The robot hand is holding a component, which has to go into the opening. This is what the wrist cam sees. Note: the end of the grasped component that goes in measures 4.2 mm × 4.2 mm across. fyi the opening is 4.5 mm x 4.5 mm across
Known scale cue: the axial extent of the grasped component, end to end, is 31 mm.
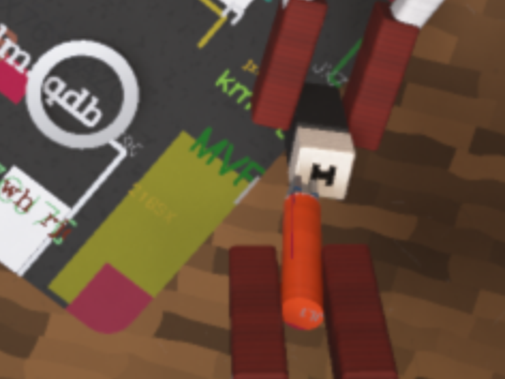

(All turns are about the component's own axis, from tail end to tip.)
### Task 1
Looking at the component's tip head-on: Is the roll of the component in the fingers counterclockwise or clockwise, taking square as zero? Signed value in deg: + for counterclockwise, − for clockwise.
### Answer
19.9
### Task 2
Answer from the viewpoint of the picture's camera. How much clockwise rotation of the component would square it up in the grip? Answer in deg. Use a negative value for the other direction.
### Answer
-19.9
